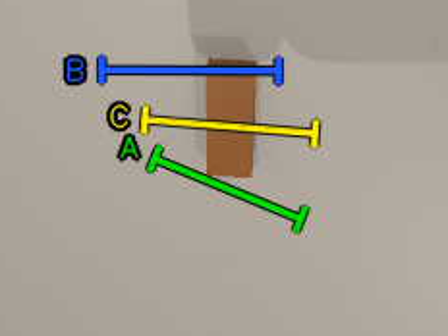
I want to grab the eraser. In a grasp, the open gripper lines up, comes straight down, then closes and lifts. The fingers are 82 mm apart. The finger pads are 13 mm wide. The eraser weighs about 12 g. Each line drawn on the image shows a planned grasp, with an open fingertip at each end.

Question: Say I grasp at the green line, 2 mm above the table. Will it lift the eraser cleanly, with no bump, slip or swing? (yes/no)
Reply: no
